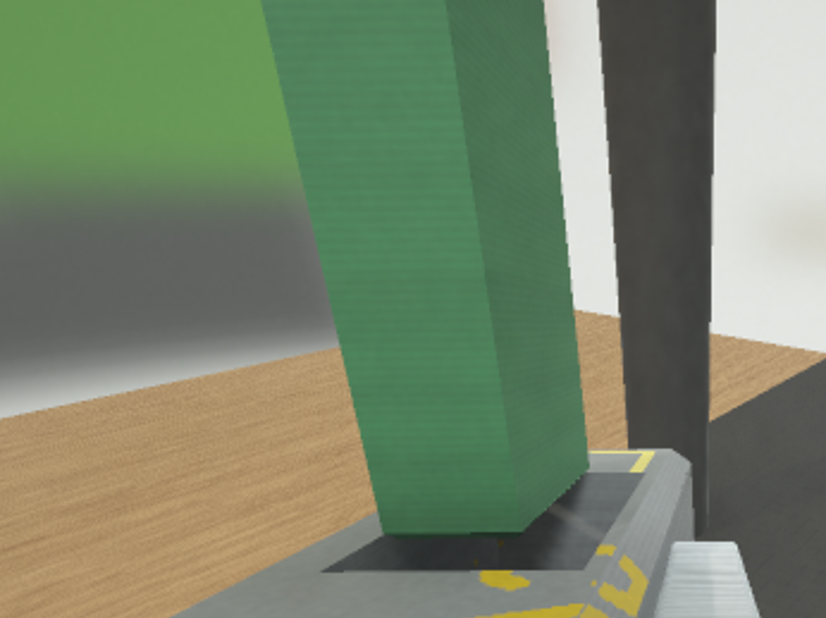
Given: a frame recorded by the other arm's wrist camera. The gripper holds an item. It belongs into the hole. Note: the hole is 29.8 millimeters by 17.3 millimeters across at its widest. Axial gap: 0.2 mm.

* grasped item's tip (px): (506, 501)
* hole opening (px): (523, 509)
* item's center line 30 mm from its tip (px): (445, 97)
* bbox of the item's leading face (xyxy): [397, 475, 583, 538]
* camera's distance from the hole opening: 5.9 cm
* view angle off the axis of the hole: 76 deg
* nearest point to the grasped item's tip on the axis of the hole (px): (523, 508)
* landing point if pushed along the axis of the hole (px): (506, 503)

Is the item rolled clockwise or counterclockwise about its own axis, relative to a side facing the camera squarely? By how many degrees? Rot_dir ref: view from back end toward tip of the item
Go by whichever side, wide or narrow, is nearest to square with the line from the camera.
clockwise, 21 deg
